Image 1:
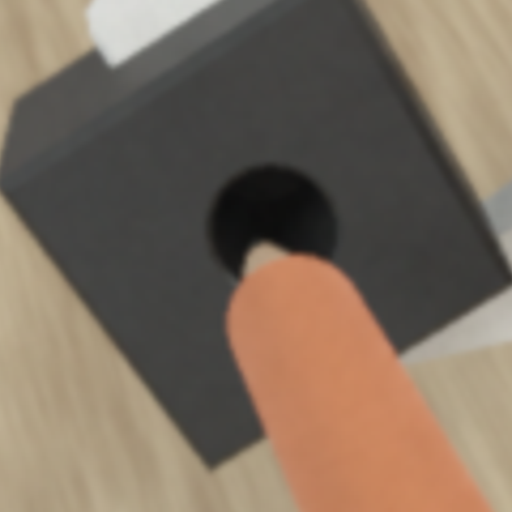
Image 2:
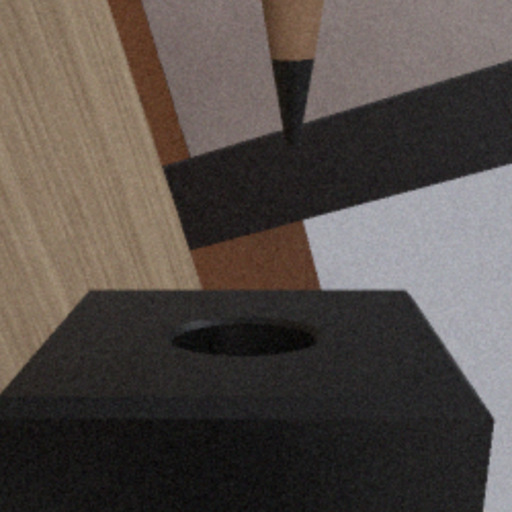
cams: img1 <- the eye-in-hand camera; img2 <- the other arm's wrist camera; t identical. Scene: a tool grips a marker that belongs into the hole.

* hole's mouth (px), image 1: (274, 233)
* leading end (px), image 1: (256, 246)
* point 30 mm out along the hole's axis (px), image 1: (286, 308)
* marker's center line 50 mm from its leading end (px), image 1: (322, 376)
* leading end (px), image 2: (292, 145)
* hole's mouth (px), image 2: (244, 334)
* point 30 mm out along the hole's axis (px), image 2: (240, 37)
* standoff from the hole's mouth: 0.0201 m
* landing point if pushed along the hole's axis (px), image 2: (290, 334)
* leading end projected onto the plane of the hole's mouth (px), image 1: (250, 199)

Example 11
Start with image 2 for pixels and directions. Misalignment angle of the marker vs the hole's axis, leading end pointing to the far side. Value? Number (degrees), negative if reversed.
6.0

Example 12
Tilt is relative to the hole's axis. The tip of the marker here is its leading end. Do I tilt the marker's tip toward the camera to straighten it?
Yes.

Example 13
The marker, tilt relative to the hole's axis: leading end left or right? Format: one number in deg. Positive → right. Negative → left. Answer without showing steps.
0.7

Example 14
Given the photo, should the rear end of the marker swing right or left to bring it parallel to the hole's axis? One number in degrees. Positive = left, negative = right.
-0.7

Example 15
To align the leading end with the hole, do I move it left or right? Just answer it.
left

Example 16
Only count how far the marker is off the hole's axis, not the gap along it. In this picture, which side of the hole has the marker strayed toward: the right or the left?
It has strayed toward the right.

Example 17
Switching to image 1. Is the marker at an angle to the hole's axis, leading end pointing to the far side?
yes
